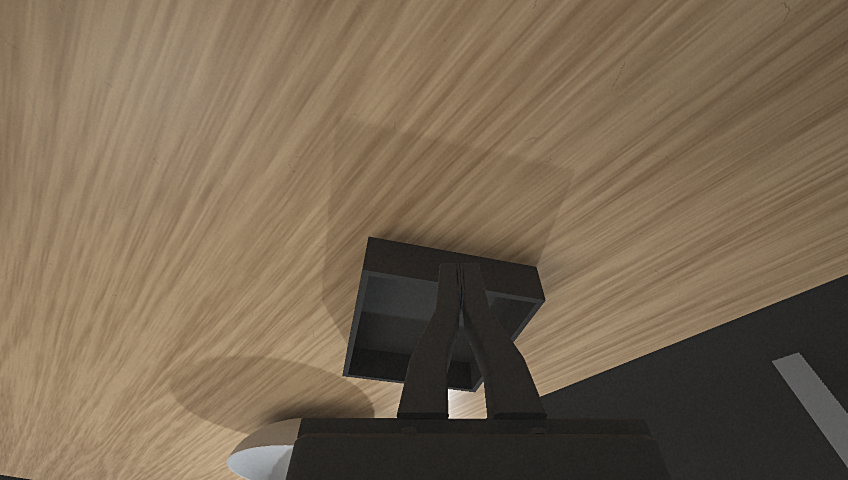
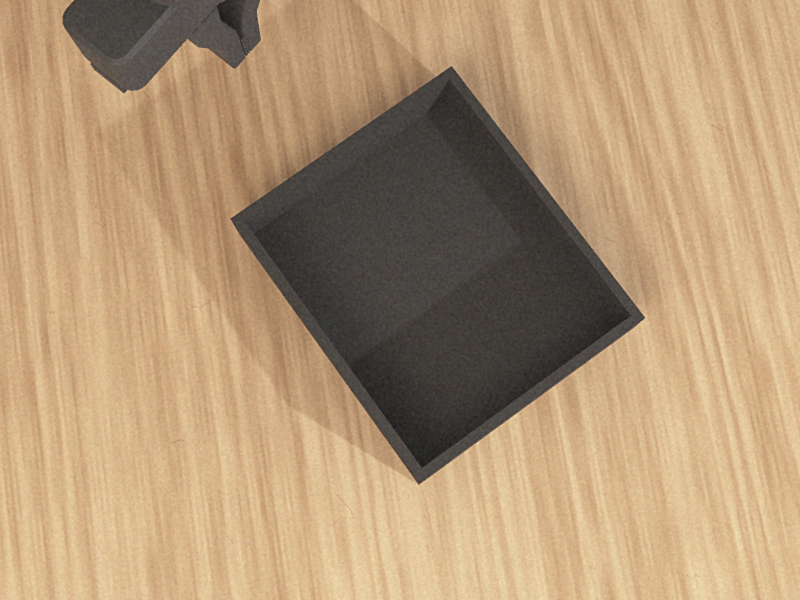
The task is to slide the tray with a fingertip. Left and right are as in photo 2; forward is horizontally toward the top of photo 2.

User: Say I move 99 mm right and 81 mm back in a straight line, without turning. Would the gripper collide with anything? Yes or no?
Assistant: No
